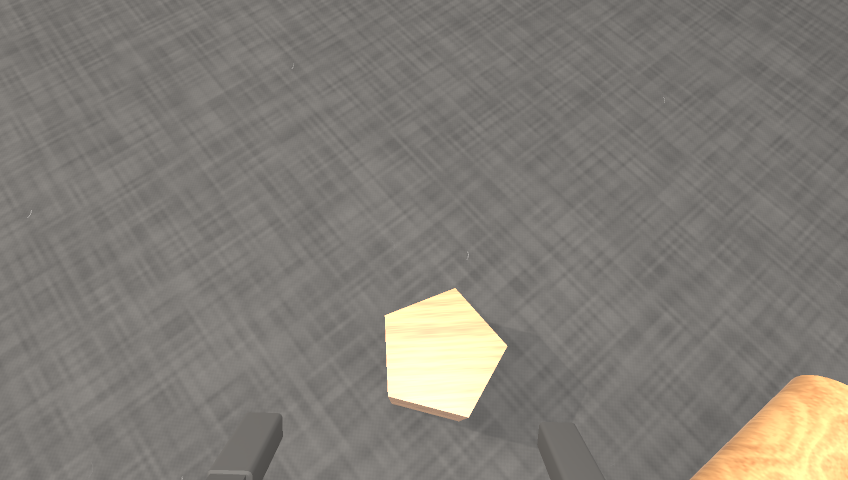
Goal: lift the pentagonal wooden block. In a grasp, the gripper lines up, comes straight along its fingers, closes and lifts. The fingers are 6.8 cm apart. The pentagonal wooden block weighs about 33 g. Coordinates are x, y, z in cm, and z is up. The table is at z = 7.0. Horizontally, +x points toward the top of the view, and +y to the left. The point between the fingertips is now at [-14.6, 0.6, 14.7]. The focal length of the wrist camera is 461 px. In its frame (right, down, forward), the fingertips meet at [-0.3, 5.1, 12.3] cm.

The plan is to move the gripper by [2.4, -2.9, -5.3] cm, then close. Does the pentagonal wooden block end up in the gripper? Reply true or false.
false

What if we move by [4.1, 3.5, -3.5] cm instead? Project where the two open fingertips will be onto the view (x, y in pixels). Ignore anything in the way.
[226, 309] and [410, 315]

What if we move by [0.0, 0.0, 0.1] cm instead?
[282, 425] and [538, 434]

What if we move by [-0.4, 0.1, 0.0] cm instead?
[276, 443] and [534, 451]
